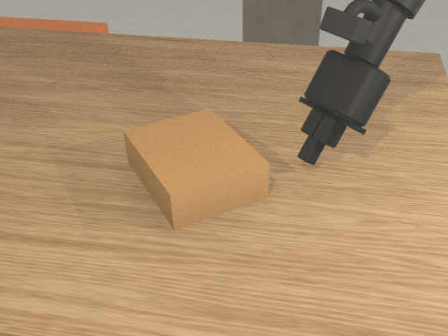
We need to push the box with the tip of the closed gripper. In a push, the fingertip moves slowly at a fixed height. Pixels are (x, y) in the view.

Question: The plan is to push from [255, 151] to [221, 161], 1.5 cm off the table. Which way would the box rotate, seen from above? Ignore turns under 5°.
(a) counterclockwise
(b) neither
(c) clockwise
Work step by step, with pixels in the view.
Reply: In the view, it goes mostly left.
The center of mass is at [193, 163]. Projected to the push's height, it's at [194, 169].
The push's line passes through the center of mass.
Pushing left, through the center of mass, slides it with almost no turn.
Answer: b
